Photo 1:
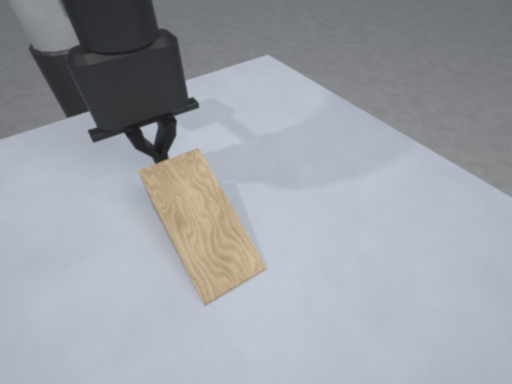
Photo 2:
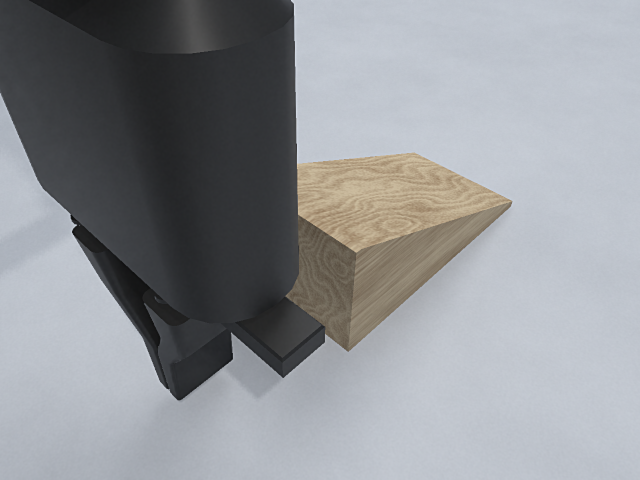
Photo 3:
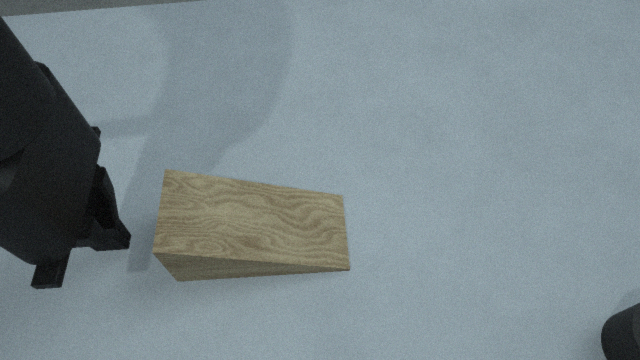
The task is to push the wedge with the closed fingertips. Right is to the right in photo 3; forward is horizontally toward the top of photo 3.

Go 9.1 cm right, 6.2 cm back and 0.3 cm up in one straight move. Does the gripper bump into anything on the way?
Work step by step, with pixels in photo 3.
Path of the gripper's tip: (113, 242) to (250, 347)
Height above the table: 0.7 cm to 0.9 cm
After 3.7 cm, a finger hits the wedge at (156, 229).
Answer: Yes
